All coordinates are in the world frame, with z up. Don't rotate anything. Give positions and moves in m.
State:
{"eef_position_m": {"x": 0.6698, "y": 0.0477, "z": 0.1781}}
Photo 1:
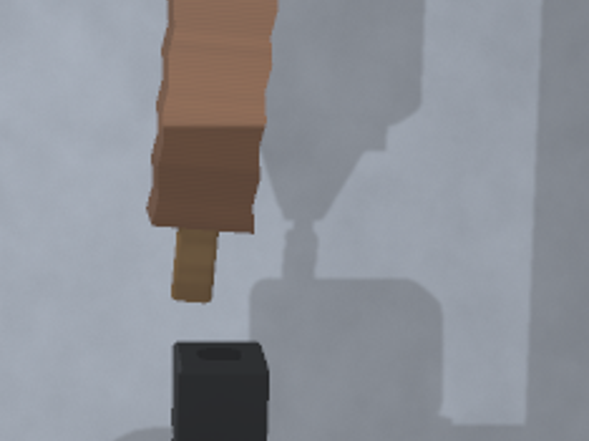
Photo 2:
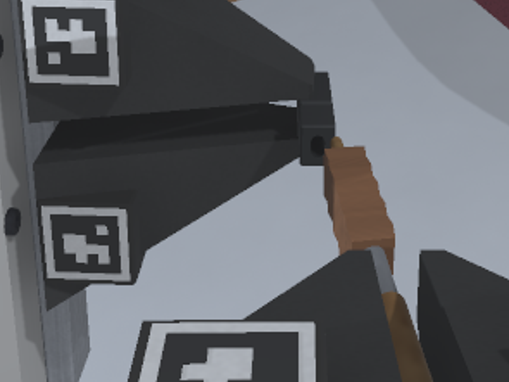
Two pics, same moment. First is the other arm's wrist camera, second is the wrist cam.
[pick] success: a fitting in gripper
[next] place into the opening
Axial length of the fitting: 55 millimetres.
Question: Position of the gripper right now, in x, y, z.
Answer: {"x": 0.6698, "y": 0.0477, "z": 0.1781}
